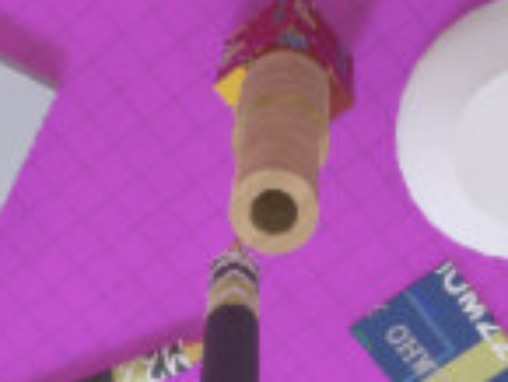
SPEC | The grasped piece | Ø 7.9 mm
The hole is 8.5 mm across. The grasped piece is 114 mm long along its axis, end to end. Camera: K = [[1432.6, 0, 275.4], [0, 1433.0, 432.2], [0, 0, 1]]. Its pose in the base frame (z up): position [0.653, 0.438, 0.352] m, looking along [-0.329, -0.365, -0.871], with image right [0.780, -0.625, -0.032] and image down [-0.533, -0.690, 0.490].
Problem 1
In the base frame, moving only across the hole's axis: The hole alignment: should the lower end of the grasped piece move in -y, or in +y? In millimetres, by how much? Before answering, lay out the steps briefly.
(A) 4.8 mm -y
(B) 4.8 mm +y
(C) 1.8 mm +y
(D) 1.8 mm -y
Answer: Move right ≈ 5.7 mm, along [0.70, -0.72, 0.00]
Move away from the camera ≈ 1.0 mm, along [-0.72, -0.70, 0.00]
y: 5.7 × -0.72 + 1.0 × -0.7 = -4.8 mm
Answer: A
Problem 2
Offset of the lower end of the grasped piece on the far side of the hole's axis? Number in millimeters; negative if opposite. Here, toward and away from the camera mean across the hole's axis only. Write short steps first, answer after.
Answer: Leading end at (236, 239), hole at (273, 212)
Gap along the axis ≈ 17.1 mm
Pushed straight in, it lands at (242, 203)
Its miss has a component of 5.3 px towards the camera
Scale that way ≈ 5.38 px/mm
Offset = 5.3 / 5.38 = 1.0 mm
Answer: -1.0
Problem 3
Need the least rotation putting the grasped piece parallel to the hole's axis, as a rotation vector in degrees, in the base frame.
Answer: [0, -2, 0]
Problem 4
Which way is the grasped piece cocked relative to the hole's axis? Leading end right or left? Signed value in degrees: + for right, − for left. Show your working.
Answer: Leading end at (236, 239)
50 mm back along its center line: (229, 370)
If it were straight, that would be at (216, 377)
The difference has a component of 12.7 px right
At about 7.42 px/mm, that's 12.7 / 7.42 = 1.7 mm
Its rear end leans asin(1.7 / 50) = 2° that way, so its leading end points left
Answer: -2
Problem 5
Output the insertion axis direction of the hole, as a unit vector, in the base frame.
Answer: [0.00, 0.00, -1.00]
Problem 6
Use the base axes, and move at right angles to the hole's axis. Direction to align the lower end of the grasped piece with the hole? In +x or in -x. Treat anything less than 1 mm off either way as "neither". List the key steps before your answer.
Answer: Move right ≈ 5.7 mm, along [0.70, -0.72, 0.00]
Move away from the camera ≈ 1.0 mm, along [-0.72, -0.70, 0.00]
x: 5.7 × 0.7 + 1.0 × -0.72 = 3.3 mm
Answer: +x
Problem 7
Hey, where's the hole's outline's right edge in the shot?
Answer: (297, 215)
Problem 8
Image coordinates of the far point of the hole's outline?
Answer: (270, 234)
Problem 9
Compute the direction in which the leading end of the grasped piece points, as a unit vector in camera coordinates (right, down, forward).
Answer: [0.00, -0.47, 0.88]
